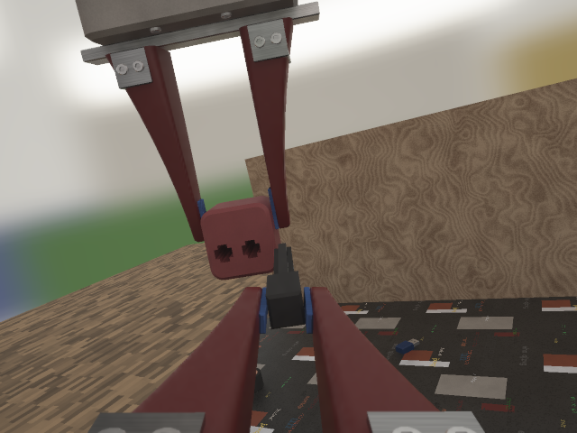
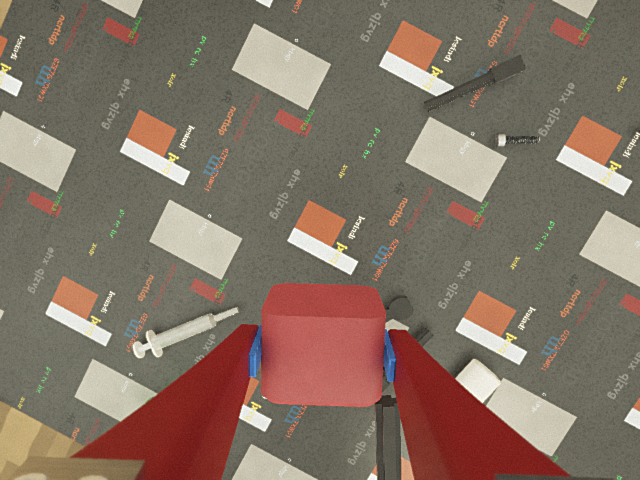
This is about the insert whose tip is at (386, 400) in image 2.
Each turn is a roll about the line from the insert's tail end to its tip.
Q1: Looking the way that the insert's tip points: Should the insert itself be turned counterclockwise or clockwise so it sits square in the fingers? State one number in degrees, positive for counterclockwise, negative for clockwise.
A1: -8
